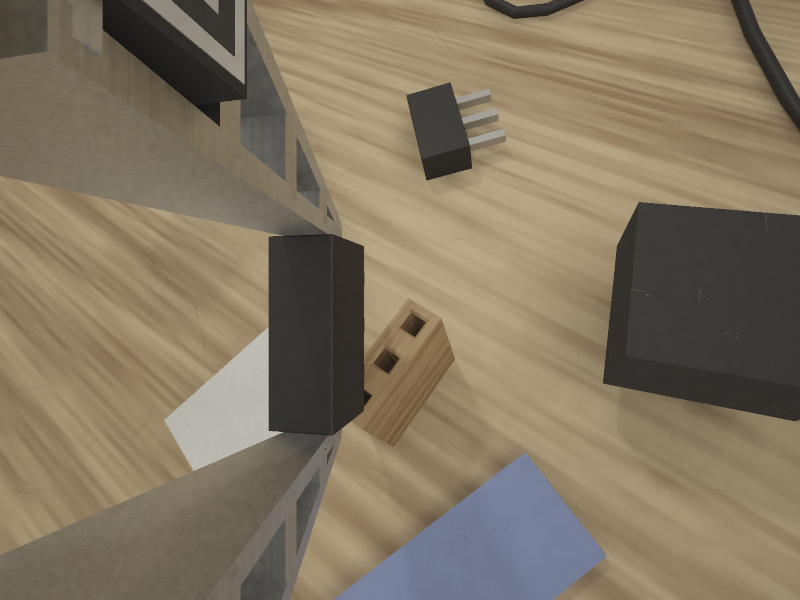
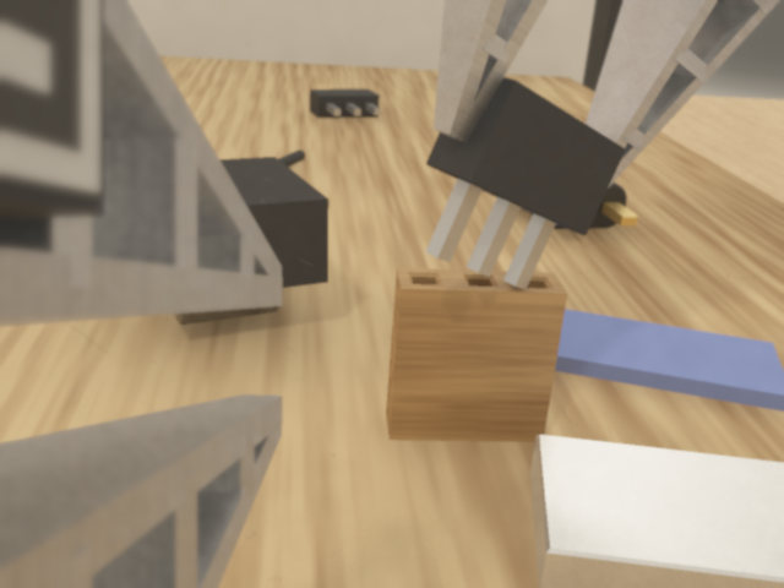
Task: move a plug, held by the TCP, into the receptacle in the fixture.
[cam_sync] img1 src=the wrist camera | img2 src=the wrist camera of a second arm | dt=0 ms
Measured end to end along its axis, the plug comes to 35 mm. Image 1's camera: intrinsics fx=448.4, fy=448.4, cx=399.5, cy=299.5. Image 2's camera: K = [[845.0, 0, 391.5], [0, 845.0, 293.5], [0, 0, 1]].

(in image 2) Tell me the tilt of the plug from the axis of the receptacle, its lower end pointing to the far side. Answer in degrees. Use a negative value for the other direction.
-17.6

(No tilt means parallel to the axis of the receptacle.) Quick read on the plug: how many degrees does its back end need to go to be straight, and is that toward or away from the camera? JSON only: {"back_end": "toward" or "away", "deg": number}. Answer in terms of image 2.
{"back_end": "toward", "deg": 17.6}

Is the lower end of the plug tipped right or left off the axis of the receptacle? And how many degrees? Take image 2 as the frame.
17.4° left

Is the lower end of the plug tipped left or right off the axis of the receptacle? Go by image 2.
Left

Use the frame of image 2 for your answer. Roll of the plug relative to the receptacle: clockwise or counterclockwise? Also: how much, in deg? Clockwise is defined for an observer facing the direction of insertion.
31.6° counterclockwise

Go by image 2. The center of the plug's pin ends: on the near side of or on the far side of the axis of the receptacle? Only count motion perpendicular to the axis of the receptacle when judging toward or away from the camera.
Near side

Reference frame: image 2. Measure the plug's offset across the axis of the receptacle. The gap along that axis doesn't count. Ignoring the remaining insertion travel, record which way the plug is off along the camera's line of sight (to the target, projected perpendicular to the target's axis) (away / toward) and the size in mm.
Toward, 10.1 mm

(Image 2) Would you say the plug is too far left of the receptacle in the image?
Yes

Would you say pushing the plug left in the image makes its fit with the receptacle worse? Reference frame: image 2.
Yes

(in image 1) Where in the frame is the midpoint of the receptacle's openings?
(385, 359)

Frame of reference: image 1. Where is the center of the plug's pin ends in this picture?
(358, 324)

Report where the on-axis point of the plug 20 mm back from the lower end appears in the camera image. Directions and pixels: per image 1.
(329, 329)

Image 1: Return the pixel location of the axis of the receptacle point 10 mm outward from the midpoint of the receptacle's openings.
(376, 347)

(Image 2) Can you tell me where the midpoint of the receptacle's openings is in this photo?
(480, 280)

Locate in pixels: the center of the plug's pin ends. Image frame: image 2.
(477, 271)

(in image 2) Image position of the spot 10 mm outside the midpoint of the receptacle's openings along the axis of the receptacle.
(485, 236)

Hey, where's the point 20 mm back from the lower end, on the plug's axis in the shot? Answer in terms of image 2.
(519, 179)

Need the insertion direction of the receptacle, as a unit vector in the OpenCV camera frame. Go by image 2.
[-0.07, 0.91, 0.40]

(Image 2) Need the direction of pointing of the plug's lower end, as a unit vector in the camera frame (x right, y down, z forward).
[-0.40, 0.91, 0.13]

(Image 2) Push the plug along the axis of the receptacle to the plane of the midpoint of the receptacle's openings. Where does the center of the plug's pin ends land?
(474, 298)

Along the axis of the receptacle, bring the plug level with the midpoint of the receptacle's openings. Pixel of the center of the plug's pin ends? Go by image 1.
(364, 332)

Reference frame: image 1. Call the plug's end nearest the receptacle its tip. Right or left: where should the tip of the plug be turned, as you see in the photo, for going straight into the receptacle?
left

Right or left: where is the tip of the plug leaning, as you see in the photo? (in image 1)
right
